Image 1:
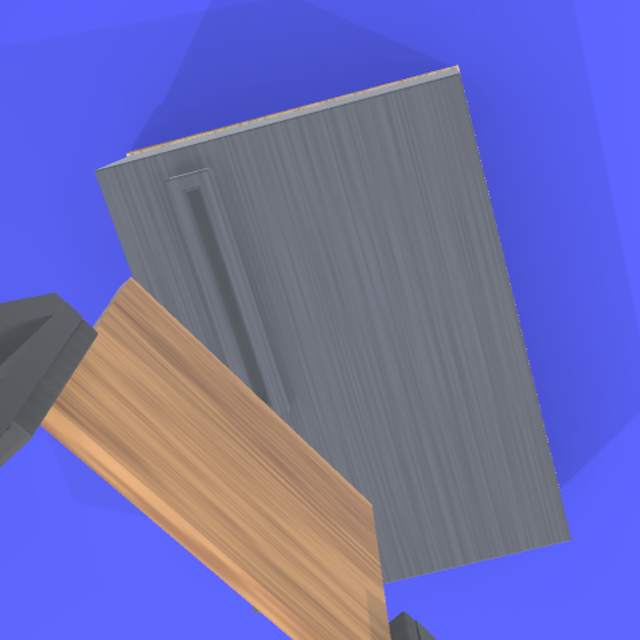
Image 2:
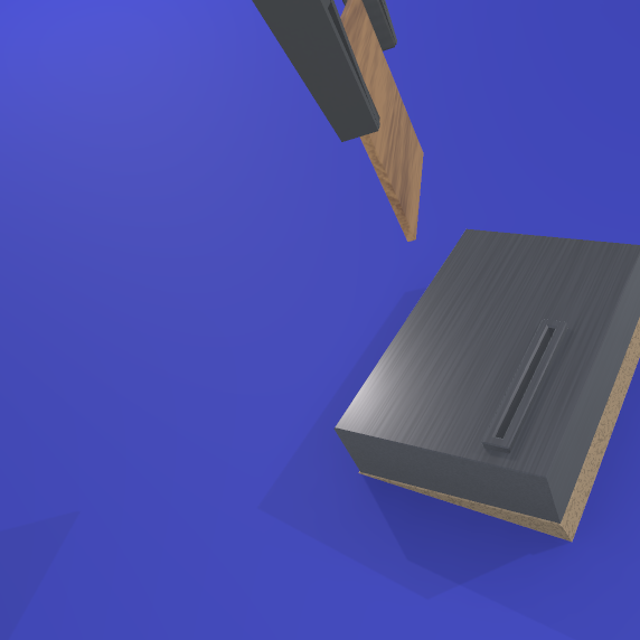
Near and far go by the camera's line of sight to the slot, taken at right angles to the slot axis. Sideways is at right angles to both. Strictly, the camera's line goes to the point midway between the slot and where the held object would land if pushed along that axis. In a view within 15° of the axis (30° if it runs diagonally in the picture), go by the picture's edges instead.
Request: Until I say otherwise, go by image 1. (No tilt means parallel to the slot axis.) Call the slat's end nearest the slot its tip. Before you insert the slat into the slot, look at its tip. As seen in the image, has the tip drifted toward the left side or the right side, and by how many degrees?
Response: The left side, 6 degrees
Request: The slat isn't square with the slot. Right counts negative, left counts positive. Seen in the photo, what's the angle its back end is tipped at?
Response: -6°
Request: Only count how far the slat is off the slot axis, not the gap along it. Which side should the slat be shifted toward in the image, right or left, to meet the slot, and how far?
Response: Left, 12 mm
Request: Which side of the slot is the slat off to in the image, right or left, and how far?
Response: Right, 12 mm
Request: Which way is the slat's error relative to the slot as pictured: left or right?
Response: Right
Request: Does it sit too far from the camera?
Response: No.
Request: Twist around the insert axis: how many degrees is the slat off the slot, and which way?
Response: 27°, counterclockwise
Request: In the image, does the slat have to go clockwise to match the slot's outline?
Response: Yes.
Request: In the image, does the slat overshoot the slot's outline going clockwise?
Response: No.
